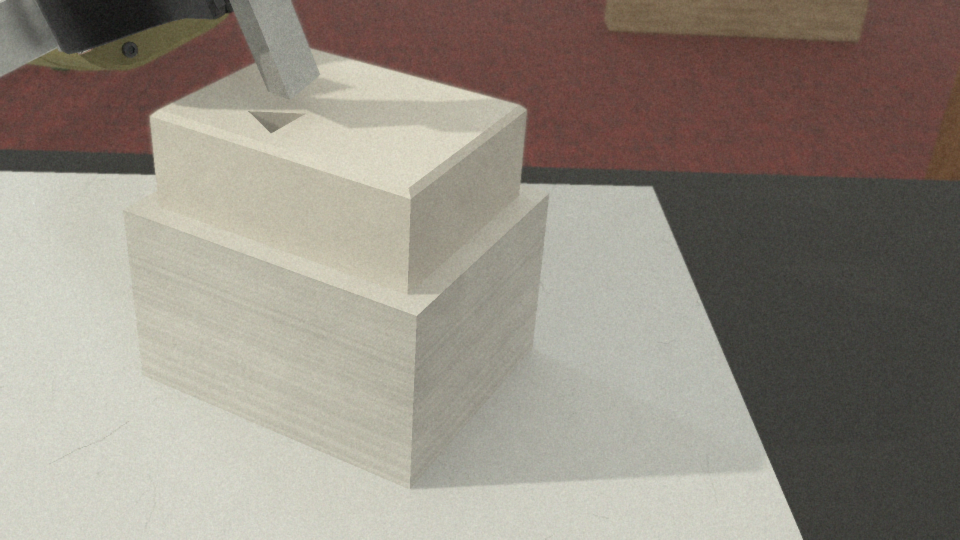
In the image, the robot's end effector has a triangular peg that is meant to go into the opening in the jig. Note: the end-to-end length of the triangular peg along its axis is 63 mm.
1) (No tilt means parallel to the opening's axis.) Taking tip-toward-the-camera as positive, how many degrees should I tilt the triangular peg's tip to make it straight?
-5 degrees
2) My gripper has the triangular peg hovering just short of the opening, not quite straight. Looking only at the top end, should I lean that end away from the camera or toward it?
Toward the camera.
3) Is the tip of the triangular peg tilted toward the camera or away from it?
toward
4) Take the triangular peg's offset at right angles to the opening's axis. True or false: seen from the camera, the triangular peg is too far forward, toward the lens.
False
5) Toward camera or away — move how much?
2 mm toward the camera.
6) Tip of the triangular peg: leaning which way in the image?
Right
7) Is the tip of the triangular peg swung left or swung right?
It's swung right.
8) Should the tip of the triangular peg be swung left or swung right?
It should be swung left.
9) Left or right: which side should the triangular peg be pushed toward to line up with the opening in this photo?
left
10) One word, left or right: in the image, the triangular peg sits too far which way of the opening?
right
